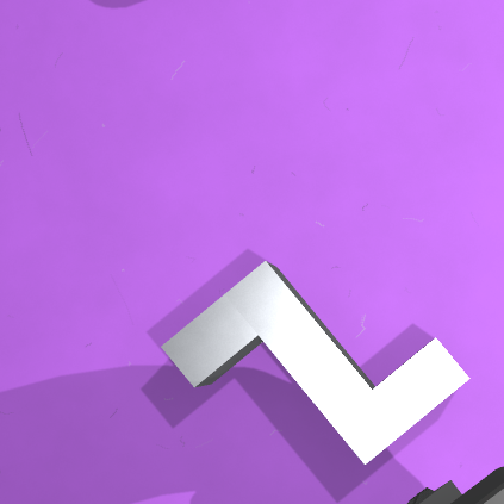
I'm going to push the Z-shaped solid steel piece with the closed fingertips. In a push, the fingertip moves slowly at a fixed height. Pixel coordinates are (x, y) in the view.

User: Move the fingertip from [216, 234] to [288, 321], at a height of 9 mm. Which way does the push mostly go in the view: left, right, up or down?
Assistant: down

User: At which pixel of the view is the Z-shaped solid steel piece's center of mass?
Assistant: [319, 361]

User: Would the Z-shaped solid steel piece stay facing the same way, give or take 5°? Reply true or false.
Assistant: true
